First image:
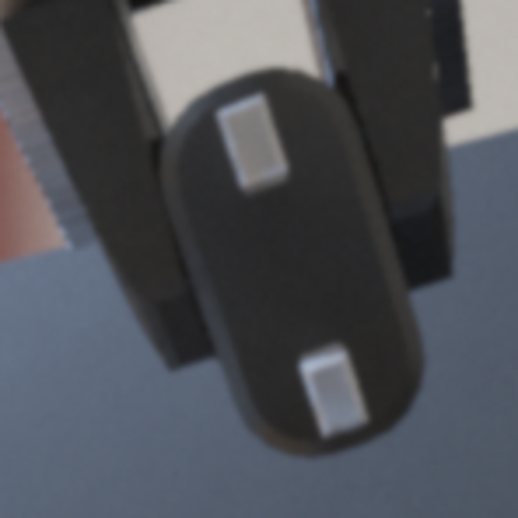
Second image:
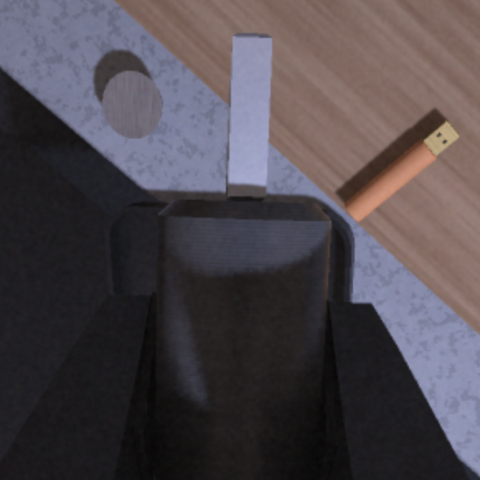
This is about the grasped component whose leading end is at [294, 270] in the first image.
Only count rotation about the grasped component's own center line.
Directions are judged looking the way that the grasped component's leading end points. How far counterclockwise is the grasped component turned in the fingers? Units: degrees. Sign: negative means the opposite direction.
-2
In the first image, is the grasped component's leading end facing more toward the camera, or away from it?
toward
